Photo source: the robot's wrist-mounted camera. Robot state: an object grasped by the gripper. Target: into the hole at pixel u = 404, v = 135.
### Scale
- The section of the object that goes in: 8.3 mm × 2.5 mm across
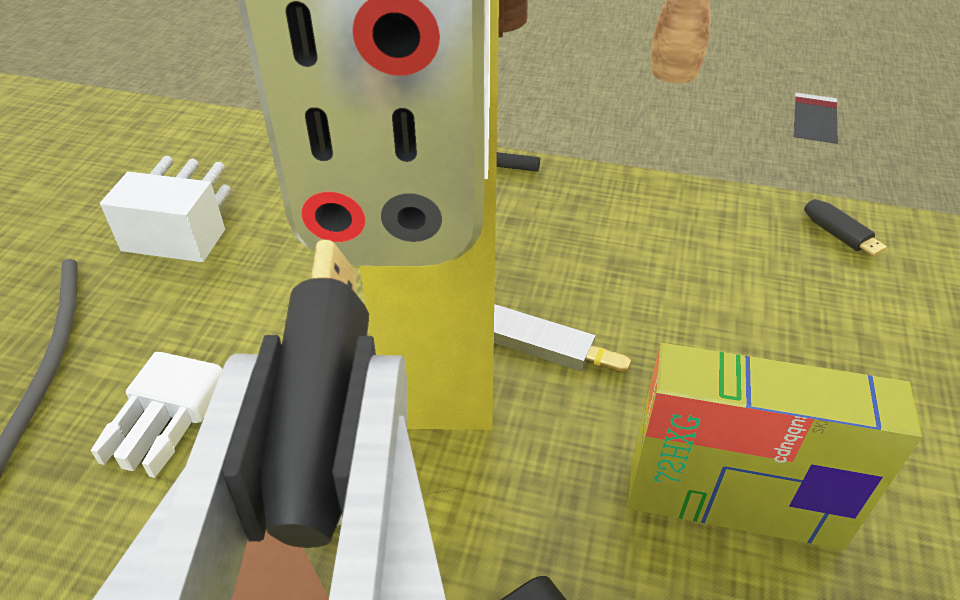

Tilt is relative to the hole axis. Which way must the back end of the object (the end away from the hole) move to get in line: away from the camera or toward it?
Toward it
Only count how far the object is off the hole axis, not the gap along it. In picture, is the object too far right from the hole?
No
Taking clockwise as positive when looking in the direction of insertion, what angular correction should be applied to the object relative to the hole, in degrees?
18.4°
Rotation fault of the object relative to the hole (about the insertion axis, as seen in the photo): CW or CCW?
CCW
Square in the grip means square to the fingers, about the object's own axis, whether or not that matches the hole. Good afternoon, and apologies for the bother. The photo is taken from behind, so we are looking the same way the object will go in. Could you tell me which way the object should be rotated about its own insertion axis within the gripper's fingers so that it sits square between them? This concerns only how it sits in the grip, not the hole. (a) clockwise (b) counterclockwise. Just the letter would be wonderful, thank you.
a
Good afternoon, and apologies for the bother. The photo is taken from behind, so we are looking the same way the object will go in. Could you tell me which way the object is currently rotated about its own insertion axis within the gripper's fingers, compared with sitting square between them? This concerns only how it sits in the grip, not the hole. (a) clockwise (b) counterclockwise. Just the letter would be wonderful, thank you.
b
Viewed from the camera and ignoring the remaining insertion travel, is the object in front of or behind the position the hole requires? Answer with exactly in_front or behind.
behind
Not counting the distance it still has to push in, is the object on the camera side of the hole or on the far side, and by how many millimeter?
On the far side, 6.7 mm.
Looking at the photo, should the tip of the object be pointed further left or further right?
It should be pointed further right.
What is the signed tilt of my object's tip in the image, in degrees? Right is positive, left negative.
-3.2°
